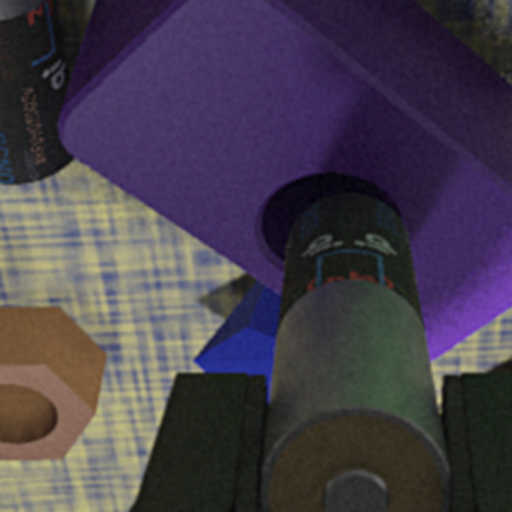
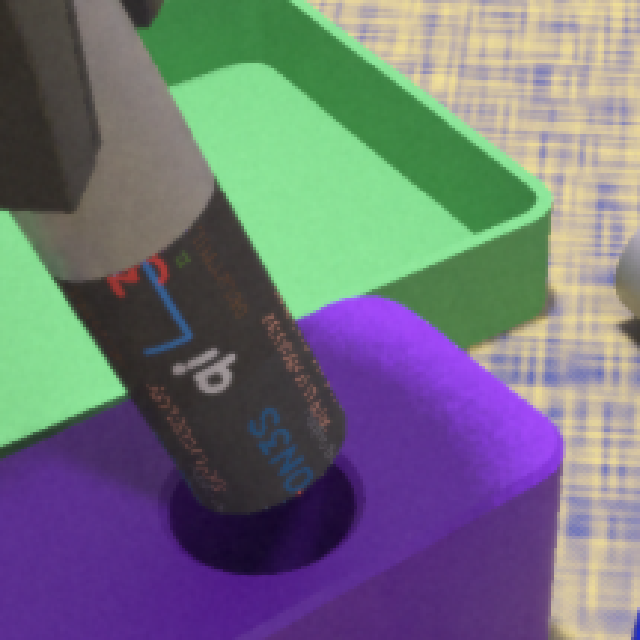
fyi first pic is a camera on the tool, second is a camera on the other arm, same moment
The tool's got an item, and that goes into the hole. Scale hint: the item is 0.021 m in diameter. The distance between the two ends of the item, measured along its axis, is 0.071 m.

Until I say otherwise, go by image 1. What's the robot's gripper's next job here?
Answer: Swing the item's back end 22° away from the viewer, pivoting on its leading end. Shift the item 3.3 mm to the left. Then push it straight in.
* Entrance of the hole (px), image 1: x=328, y=229
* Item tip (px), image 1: x=348, y=251
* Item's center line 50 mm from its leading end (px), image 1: x=353, y=402
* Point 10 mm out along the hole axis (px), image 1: x=329, y=271
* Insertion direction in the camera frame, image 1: [-0.03, -0.54, 0.84]
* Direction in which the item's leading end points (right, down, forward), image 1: [-0.02, -0.20, 0.98]
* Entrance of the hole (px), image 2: x=261, y=500
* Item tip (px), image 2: x=269, y=453
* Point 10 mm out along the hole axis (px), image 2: x=255, y=439
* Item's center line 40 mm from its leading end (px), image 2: x=110, y=188
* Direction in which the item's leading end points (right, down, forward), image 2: [0.37, 0.65, 0.66]
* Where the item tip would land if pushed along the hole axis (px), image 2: x=272, y=482
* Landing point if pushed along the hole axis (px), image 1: x=347, y=232
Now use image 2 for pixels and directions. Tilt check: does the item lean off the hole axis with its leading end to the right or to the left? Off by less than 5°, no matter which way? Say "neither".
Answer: Right
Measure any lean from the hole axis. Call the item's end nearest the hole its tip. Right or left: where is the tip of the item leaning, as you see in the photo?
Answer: right
